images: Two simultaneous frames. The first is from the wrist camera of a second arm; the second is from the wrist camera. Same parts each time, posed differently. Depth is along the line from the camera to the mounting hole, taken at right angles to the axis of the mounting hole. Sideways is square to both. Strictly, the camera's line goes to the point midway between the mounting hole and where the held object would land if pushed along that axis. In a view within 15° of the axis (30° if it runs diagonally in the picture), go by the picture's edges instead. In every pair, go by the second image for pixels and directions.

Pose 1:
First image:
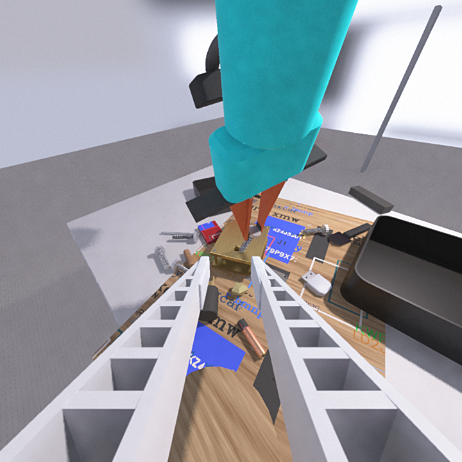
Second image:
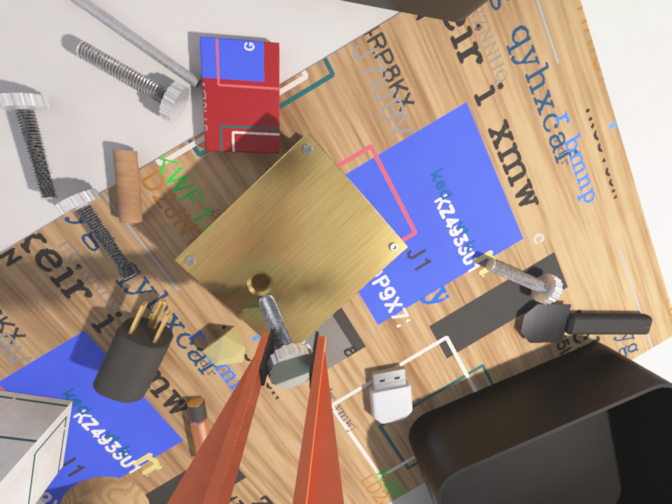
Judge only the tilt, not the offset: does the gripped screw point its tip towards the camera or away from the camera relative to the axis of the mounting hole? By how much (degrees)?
towards, 13°

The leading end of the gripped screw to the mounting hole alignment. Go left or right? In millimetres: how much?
left, 4.3 mm

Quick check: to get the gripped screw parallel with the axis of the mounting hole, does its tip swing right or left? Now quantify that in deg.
right, 17°

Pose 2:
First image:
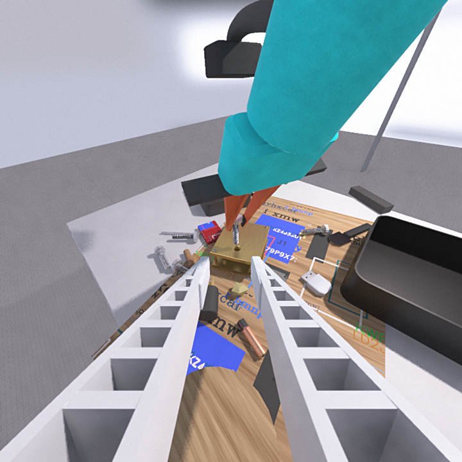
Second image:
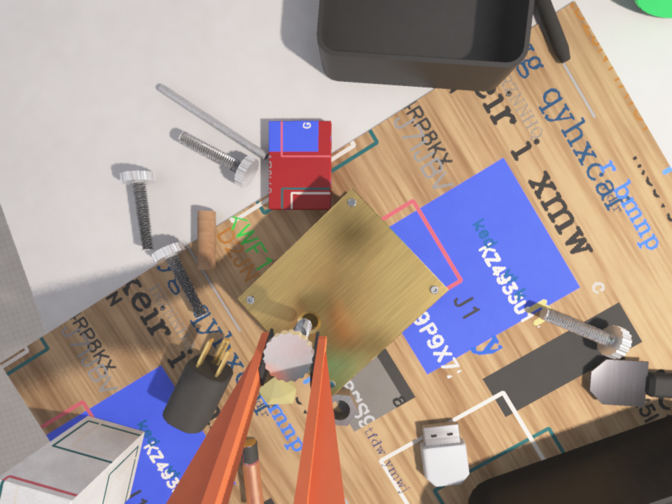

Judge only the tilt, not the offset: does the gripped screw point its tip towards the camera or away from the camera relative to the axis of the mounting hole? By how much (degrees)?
0°

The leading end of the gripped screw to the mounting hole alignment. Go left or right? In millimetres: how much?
right, 1.5 mm

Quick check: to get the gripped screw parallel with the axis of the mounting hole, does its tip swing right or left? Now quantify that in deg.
0°

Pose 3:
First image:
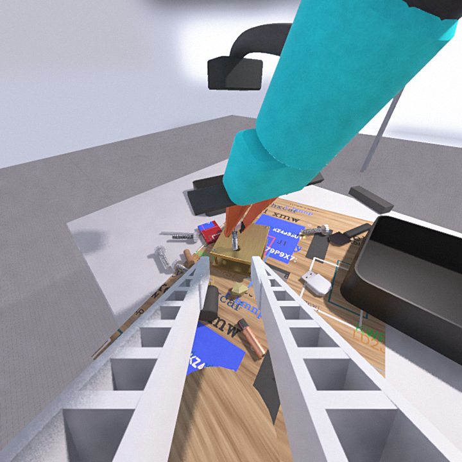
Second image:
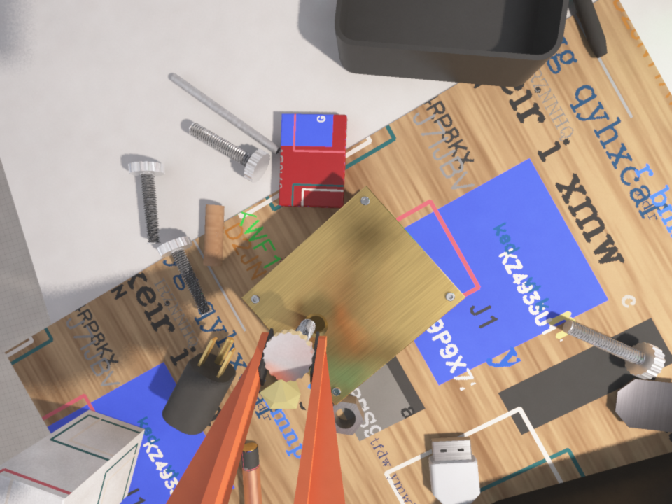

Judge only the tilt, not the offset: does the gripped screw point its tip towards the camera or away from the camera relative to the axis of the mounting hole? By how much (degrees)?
0°

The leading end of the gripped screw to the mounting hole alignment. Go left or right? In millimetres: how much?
right, 3.1 mm

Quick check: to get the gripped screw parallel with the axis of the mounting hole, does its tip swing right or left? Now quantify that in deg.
0°

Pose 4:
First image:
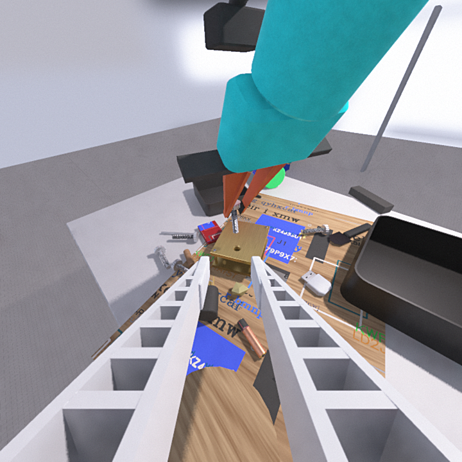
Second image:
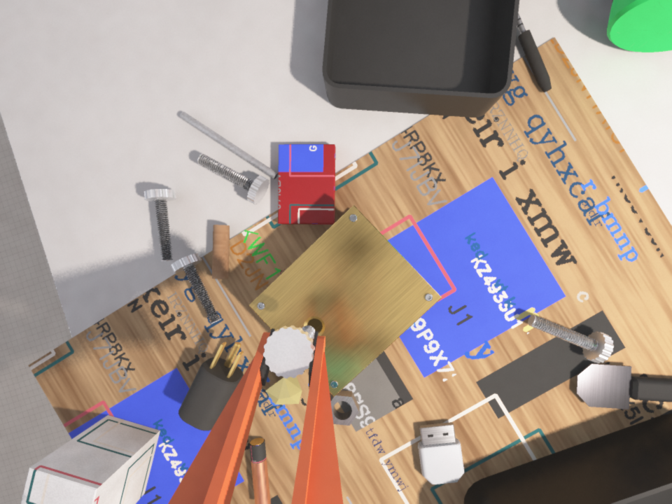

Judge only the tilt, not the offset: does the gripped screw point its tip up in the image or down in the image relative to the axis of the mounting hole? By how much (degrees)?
down, 4°

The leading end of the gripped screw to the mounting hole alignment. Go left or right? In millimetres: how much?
left, 0.4 mm

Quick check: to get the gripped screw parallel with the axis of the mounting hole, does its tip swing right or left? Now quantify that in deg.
left, 1°

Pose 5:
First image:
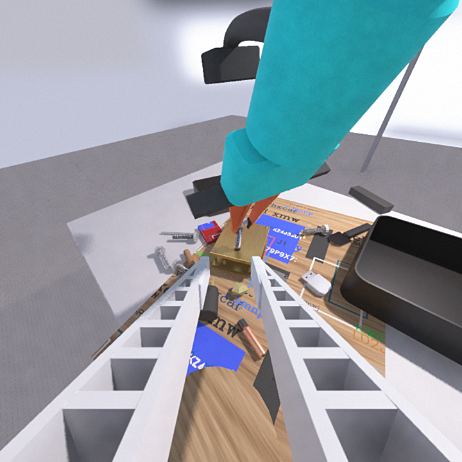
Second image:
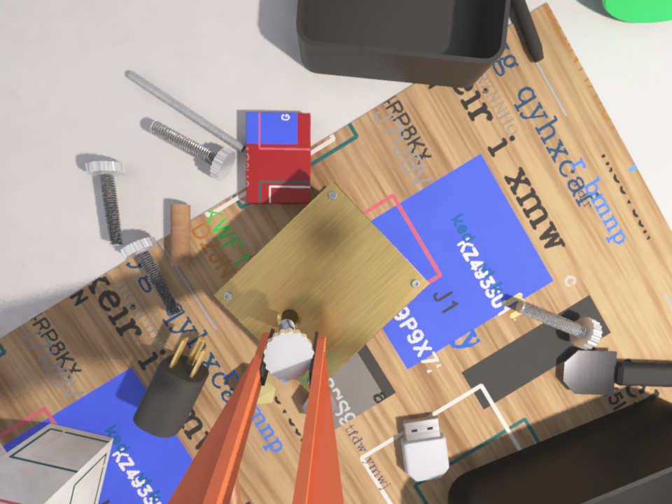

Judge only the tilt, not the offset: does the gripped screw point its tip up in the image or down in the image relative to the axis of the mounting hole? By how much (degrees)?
0°

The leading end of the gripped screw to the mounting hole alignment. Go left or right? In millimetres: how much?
right, 0.6 mm

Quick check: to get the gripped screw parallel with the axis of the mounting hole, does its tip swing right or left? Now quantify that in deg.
right, 7°

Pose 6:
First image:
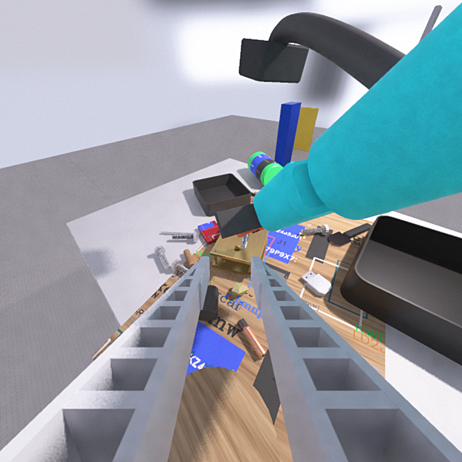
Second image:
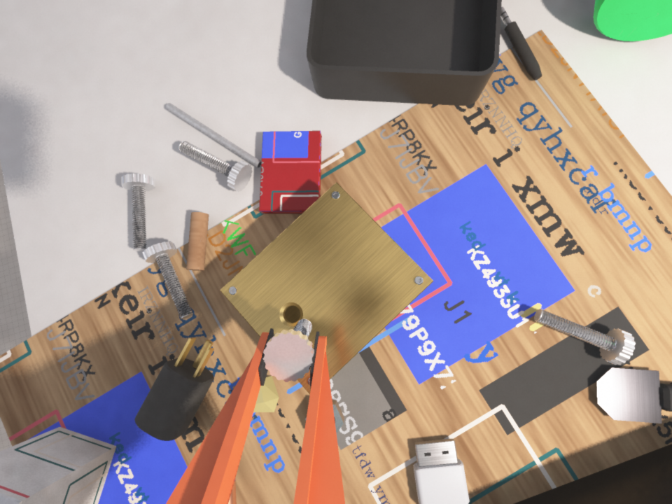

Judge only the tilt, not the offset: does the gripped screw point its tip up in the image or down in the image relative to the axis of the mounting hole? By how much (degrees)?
up, 11°

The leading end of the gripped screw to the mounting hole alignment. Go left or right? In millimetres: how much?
left, 8.0 mm

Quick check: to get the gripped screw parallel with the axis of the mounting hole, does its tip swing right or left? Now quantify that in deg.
right, 2°
